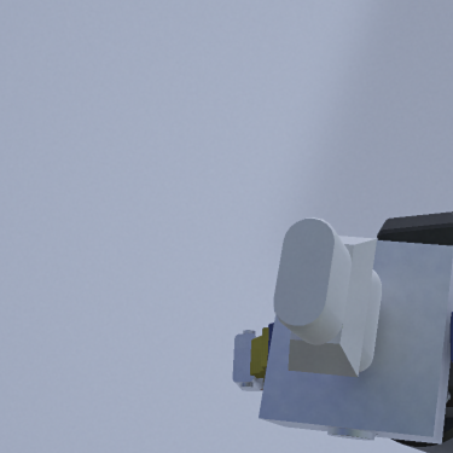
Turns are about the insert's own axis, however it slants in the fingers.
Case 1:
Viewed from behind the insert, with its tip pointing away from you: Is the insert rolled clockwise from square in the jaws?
No
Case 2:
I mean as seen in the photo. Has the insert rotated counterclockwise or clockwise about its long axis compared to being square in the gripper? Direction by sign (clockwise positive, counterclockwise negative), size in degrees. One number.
8
